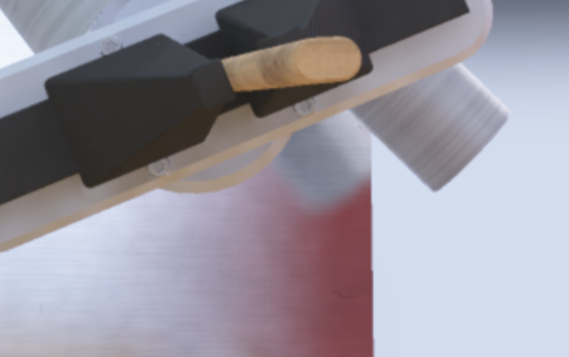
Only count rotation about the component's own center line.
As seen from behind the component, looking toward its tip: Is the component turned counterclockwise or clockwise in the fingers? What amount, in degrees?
19° counterclockwise
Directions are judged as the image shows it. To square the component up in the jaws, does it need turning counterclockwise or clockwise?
counterclockwise
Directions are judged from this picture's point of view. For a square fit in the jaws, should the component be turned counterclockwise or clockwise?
counterclockwise
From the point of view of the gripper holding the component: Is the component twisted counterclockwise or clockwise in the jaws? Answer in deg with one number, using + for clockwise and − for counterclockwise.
-19
